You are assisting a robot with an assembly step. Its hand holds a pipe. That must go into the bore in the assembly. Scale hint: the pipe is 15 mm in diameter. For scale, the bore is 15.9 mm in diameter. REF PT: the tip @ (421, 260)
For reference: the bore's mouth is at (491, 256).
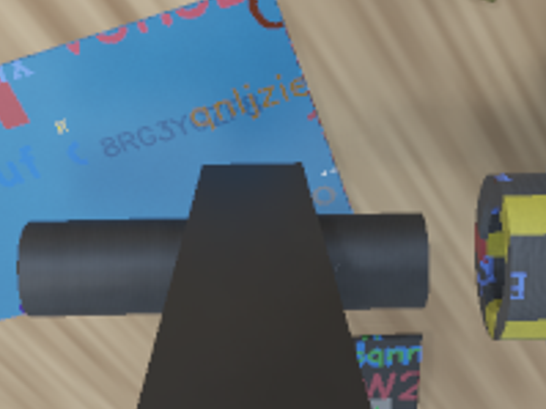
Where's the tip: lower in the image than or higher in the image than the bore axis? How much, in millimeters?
0 mm
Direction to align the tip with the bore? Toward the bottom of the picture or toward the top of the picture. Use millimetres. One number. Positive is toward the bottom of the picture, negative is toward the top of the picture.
0
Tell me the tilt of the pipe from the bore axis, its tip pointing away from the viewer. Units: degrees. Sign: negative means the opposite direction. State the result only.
1
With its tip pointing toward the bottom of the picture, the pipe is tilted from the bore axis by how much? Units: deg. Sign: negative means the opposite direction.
0
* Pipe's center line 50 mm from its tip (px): (102, 267)
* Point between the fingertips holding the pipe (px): (254, 231)
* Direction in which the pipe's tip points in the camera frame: [1.00, -0.02, 0.01]
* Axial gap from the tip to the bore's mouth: 11 mm
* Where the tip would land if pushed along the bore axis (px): (492, 258)
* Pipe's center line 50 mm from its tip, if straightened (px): (102, 266)
